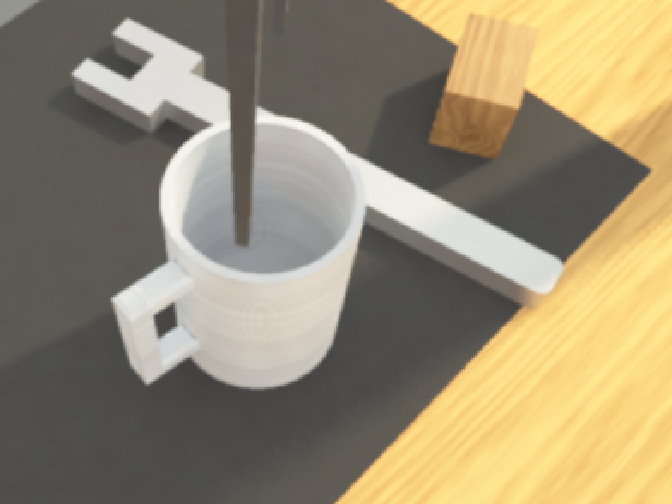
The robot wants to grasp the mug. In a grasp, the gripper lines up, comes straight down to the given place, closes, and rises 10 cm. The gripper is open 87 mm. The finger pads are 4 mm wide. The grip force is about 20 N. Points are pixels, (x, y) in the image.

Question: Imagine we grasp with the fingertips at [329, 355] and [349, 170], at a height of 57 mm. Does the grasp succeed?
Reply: No
